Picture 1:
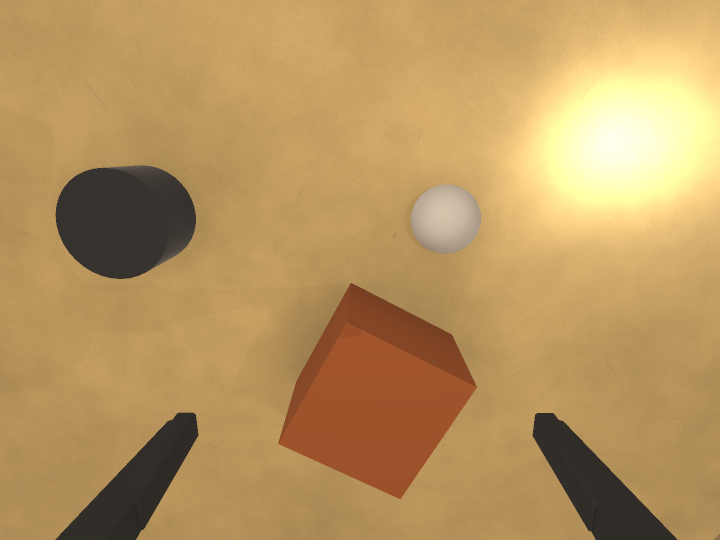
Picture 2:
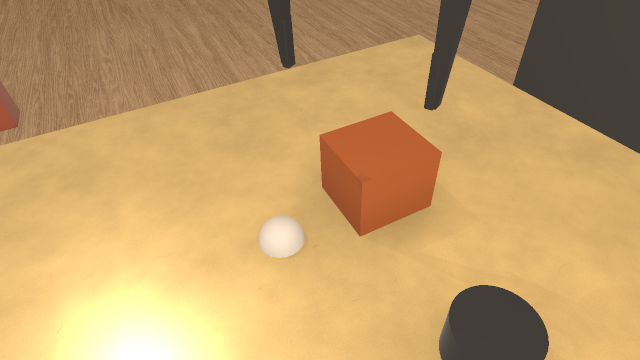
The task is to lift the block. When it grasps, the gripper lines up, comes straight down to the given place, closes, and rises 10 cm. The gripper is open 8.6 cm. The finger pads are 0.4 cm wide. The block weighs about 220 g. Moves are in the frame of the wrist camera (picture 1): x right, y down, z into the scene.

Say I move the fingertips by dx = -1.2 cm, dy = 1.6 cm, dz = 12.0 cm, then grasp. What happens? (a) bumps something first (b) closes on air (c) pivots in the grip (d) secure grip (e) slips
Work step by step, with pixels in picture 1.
Open fingertips: [258, 373] and [419, 373]
Their height above the table: 1.8 cm
Way in: a finger hits the block at [431, 421].
Answer: a
